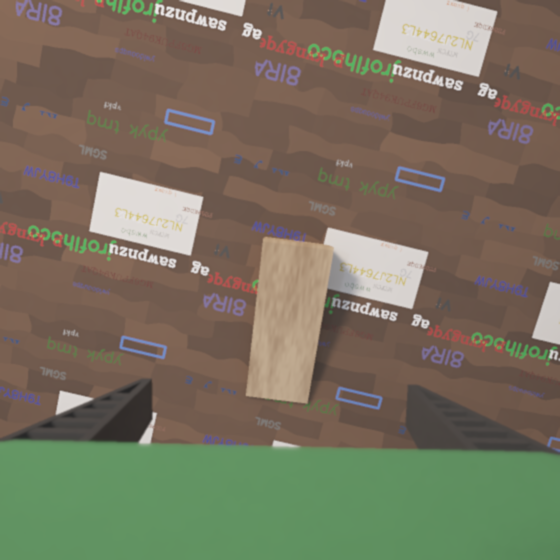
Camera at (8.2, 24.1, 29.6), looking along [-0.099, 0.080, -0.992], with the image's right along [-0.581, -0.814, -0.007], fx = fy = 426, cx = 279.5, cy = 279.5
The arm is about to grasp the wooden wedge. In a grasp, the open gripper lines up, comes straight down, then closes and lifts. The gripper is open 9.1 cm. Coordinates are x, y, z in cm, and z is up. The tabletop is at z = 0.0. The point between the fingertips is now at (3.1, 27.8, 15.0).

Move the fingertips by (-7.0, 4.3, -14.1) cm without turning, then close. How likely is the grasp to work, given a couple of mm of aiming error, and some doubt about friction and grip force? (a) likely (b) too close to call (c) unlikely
c
